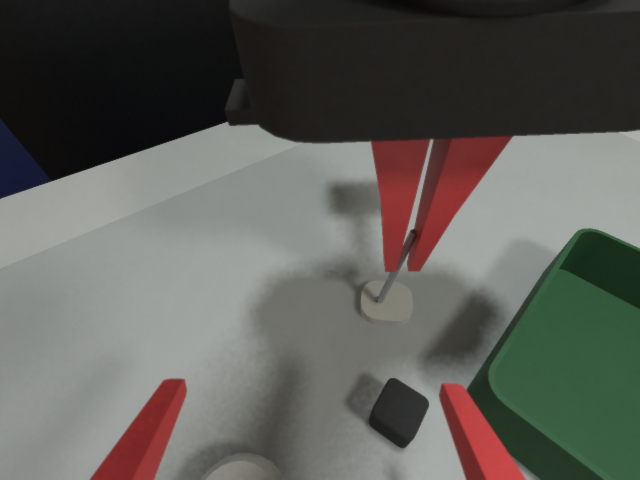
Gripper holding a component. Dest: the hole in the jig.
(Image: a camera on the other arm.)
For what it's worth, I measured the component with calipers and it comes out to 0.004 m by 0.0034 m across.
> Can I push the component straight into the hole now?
No. Swing the component's top 8 degrees left, pivoting on its tip. Shift the component 1.7 mm left and 2.9 mm away from the camera. Then guide it straight in.

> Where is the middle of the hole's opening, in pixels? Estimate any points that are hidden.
[377, 299]

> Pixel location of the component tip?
[379, 300]

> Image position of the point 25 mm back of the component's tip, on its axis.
[391, 278]

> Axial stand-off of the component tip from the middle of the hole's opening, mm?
3.7 mm

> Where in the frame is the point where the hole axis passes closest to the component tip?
[377, 296]

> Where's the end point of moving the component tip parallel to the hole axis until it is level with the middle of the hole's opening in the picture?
[379, 304]

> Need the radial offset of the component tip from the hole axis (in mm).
3.4
